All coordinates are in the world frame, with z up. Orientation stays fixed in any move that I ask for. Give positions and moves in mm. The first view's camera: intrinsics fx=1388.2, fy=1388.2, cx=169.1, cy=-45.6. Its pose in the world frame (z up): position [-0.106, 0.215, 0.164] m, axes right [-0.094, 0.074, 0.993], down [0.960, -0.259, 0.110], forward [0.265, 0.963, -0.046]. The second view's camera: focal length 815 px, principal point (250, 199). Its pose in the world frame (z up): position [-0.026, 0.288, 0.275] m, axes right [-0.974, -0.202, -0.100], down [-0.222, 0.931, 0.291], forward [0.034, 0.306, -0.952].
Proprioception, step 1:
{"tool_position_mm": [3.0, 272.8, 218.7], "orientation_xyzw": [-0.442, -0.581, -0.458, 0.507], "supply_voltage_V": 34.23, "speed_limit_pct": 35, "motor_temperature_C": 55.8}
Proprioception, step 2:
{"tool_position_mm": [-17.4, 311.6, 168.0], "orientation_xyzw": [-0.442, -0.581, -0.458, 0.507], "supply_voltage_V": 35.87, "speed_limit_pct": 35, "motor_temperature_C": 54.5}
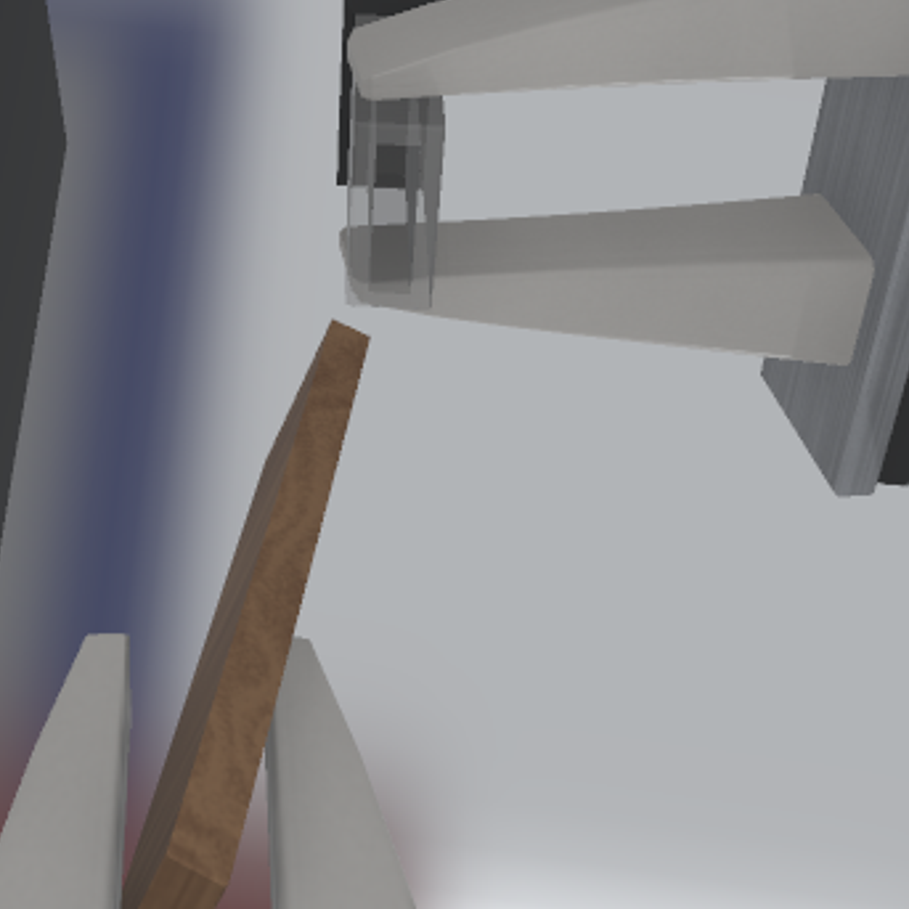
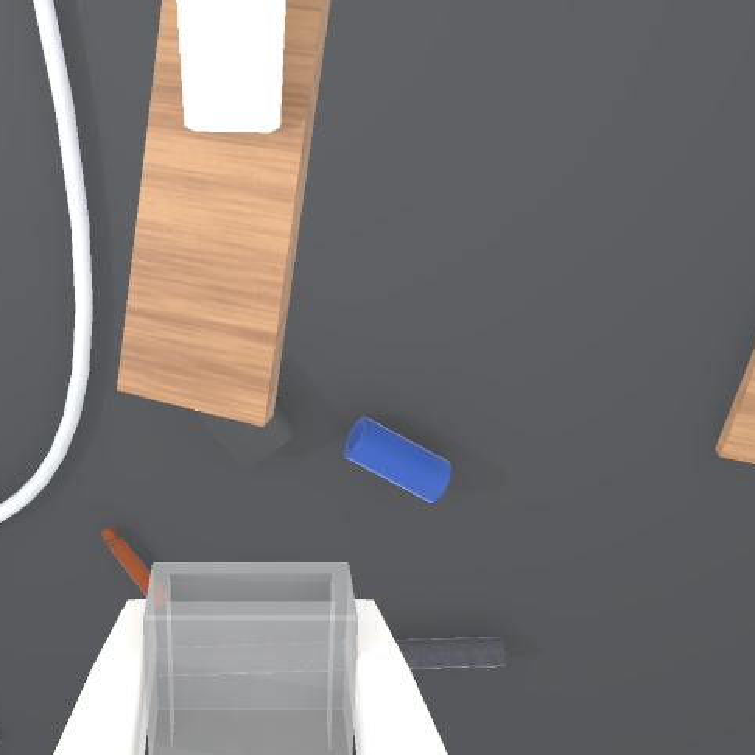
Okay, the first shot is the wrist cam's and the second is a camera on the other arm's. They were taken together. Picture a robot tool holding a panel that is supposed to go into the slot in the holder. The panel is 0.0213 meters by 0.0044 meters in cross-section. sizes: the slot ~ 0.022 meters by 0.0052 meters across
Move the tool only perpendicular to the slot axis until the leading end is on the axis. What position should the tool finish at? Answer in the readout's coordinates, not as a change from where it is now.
[-25.7, 309.6, 175.7]
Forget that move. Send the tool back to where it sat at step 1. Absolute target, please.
[3.0, 272.8, 218.7]
